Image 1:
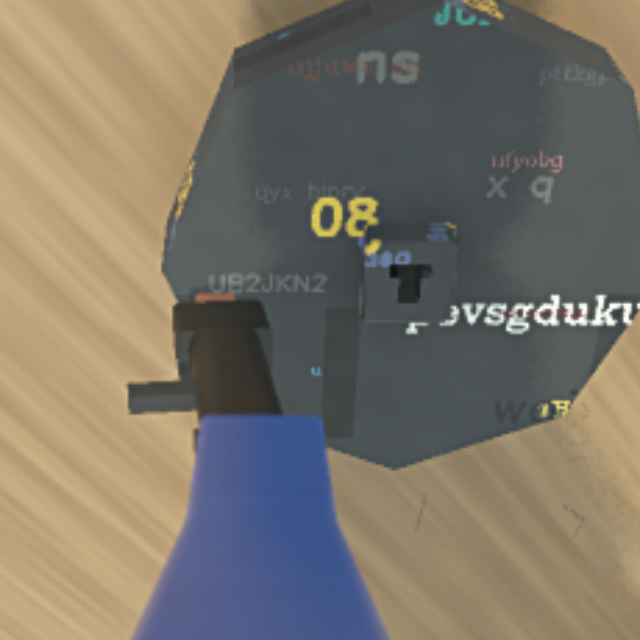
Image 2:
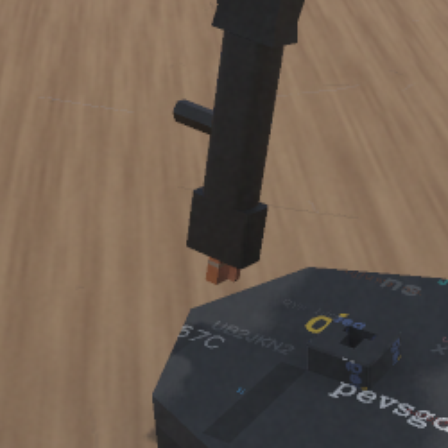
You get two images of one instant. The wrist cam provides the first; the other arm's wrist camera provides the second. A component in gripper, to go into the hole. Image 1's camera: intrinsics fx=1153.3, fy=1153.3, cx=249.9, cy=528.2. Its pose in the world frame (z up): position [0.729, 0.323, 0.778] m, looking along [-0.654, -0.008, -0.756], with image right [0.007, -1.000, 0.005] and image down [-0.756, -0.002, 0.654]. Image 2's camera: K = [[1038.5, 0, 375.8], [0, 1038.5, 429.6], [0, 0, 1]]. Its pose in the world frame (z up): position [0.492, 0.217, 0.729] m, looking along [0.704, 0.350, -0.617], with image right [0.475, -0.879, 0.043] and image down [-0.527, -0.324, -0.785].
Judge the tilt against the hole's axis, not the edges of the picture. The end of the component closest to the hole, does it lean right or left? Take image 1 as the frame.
It leans left.
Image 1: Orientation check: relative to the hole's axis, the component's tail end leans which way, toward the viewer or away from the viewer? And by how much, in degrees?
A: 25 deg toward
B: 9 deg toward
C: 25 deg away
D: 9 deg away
B
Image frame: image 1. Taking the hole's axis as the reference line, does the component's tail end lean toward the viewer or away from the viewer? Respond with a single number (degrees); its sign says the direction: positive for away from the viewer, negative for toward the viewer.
-9
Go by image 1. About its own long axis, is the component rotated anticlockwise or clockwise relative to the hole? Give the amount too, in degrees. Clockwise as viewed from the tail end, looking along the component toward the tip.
0 deg
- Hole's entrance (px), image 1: (409, 284)
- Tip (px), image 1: (214, 311)
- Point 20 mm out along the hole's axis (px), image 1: (425, 353)
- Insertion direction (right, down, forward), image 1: [0.00, -0.65, 0.76]
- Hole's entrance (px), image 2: (354, 337)
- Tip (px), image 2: (219, 278)
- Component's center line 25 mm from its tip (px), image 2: (236, 158)
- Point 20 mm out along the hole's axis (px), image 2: (358, 245)
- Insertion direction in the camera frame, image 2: [-0.04, 0.79, 0.62]
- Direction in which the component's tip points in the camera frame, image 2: [-0.21, 0.82, 0.53]
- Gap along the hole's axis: 5 mm
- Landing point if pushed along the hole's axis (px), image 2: (220, 299)
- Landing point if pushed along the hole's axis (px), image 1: (215, 295)
